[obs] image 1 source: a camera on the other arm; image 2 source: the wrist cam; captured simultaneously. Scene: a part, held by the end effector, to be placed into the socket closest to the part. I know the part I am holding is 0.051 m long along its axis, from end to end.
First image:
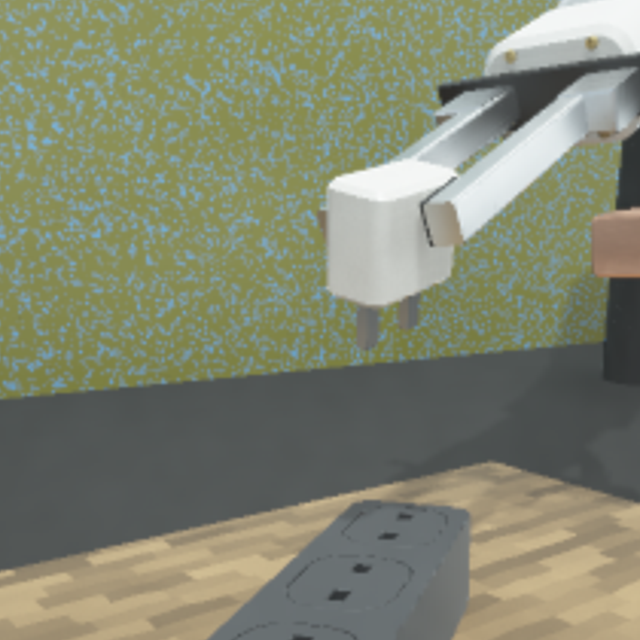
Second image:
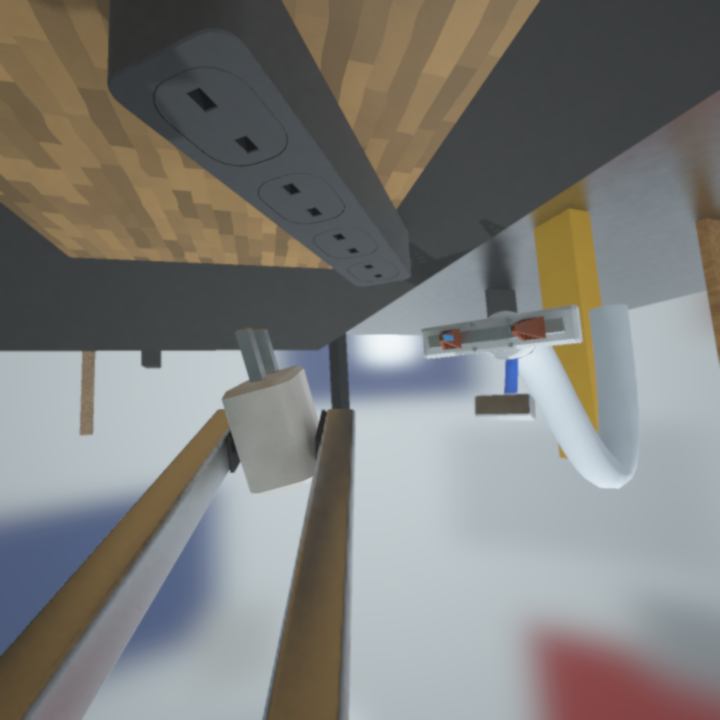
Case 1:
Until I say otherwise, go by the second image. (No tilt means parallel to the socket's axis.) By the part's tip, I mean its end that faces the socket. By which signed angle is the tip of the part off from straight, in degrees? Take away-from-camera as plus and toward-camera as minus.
-7°
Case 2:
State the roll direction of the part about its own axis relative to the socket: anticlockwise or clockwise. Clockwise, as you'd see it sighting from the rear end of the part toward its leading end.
clockwise
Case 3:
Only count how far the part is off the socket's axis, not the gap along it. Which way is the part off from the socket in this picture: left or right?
right
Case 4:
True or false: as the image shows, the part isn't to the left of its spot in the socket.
True
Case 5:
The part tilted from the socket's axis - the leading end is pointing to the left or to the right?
left
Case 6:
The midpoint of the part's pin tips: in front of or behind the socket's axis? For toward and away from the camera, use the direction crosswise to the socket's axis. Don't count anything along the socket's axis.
behind
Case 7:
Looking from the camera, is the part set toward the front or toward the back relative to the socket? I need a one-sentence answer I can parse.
It is set toward the back.
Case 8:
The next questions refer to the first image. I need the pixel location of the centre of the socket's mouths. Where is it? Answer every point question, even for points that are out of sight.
(396, 525)
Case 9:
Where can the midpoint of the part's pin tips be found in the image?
(387, 336)
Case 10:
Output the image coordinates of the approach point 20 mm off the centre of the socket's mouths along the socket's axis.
(397, 472)
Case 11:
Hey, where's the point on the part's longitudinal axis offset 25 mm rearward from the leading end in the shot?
(392, 262)
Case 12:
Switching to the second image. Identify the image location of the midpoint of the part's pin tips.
(252, 329)
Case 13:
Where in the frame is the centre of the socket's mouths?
(226, 124)
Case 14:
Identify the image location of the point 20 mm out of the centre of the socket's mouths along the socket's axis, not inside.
(227, 179)
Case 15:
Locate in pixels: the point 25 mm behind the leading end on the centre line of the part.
(272, 397)
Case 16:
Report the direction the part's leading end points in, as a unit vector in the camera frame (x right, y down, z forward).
[-0.26, -0.96, -0.09]
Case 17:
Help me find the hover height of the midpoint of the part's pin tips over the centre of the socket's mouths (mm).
69.0
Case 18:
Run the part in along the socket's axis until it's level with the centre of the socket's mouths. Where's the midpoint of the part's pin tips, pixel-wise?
(248, 147)
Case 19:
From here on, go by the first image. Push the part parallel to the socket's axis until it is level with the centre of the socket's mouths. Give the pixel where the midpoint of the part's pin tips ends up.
(387, 536)
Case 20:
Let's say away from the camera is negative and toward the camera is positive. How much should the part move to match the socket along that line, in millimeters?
-11.6 mm
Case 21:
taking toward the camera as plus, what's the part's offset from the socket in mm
+11.6 mm
